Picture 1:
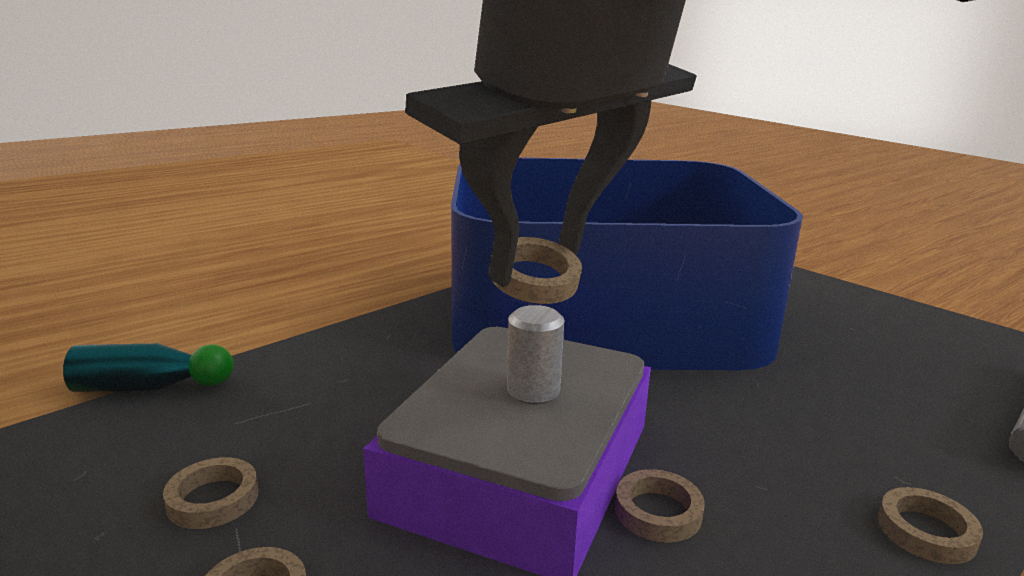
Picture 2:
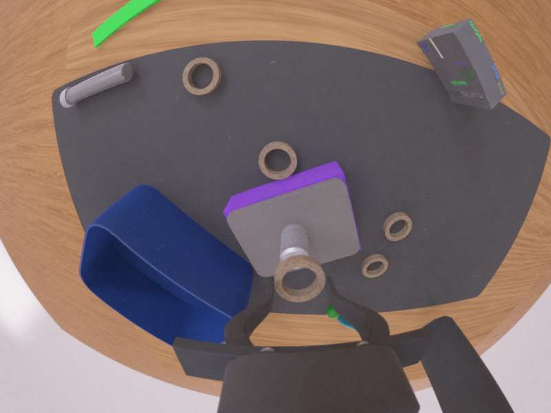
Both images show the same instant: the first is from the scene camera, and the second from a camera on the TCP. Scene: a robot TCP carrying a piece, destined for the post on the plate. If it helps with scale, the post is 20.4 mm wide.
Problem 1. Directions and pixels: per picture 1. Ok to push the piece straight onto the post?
No. Swing the piece's rear end 8° left and 11° farther from the camera, pivoting on its leading end. Move the piece 2 mm right and 2 mm farther from the camera. Then slide it straight on.
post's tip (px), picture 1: [536, 314]
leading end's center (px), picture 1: [533, 278]
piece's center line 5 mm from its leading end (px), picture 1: [536, 266]
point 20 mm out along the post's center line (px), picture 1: [538, 262]
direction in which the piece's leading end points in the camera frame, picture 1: [-0.15, 0.82, 0.55]
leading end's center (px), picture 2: [298, 276]
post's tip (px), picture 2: [294, 260]
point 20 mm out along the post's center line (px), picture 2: [294, 282]
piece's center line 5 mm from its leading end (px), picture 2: [299, 280]
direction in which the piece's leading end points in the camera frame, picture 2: [0.01, -0.27, 0.96]
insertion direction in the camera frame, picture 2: [0.06, -0.48, 0.88]
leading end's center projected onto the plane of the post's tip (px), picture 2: [298, 260]
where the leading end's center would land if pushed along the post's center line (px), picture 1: [532, 316]
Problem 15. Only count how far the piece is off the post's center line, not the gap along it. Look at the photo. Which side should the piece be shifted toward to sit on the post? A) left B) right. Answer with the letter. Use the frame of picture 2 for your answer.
A
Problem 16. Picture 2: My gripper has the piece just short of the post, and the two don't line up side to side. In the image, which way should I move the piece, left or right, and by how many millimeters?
Left, 3 mm
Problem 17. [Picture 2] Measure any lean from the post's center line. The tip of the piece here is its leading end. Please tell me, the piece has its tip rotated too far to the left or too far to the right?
Too far to the left.
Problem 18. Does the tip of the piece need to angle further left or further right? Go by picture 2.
Further right
